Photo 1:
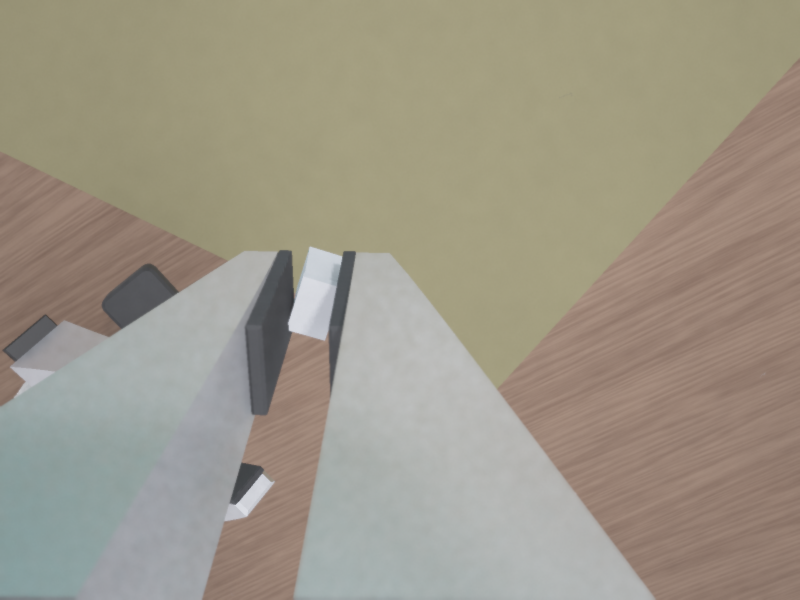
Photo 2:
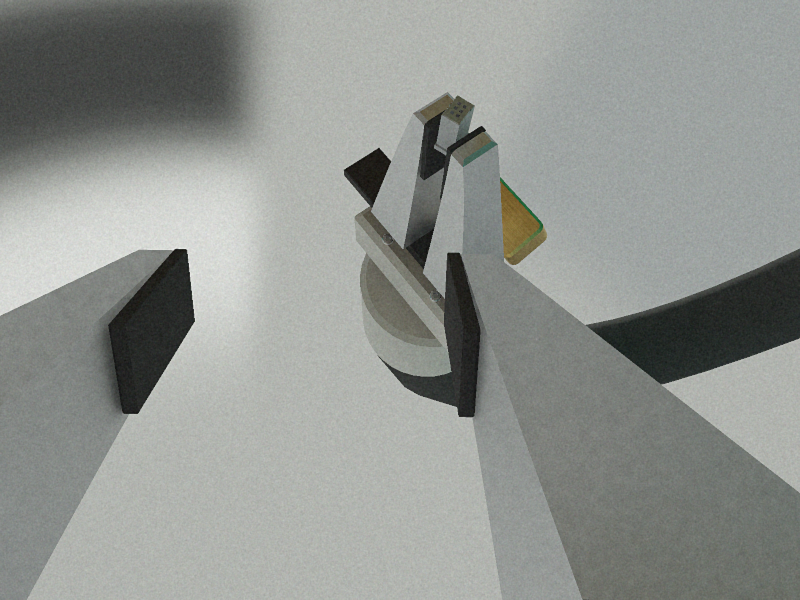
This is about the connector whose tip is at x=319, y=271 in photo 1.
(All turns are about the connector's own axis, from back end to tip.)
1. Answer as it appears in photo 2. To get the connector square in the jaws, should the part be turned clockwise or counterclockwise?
clockwise
